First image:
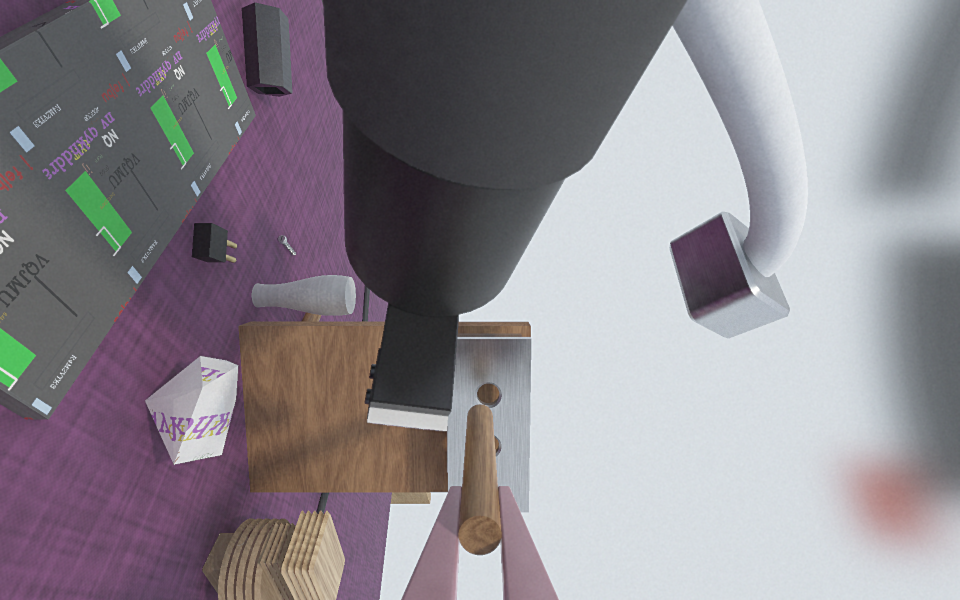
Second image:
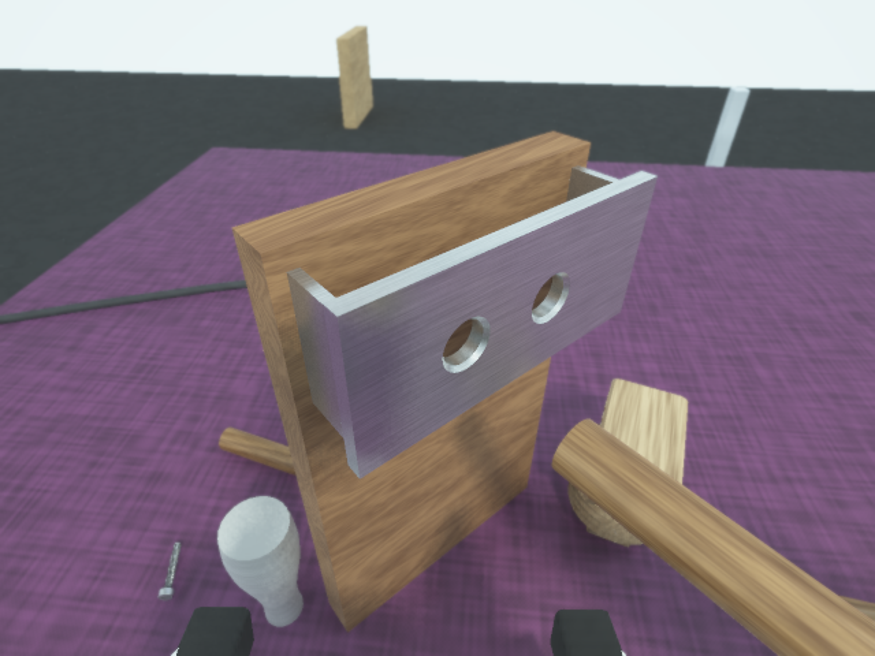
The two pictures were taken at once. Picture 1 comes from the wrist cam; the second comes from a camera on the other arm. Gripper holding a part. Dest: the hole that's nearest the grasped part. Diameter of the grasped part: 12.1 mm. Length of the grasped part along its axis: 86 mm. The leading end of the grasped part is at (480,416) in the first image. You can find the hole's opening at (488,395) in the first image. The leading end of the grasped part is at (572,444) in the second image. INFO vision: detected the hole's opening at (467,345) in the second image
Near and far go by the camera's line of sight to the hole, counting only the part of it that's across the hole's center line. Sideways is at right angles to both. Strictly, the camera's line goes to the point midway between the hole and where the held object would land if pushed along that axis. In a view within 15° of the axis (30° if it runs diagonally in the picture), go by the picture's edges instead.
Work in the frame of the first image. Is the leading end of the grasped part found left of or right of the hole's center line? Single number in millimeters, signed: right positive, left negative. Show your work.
Tip at (480,416), hole at (488,395)
Gap along the axis ≈ 31.2 mm
Pushed straight in, it lands at (480,394)
Its miss has a component of 8.2 px left
Scale that way ≈ 1.86 px/mm
Offset = 8.2 / 1.86 = 4.4 mm
=> -4.4
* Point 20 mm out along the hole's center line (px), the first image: (489,409)
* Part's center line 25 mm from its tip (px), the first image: (480,439)
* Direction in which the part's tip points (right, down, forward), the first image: [0.00, -0.13, 0.99]
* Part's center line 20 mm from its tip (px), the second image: (667,517)
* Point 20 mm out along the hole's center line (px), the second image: (533,394)
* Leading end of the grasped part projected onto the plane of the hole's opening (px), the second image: (464,361)
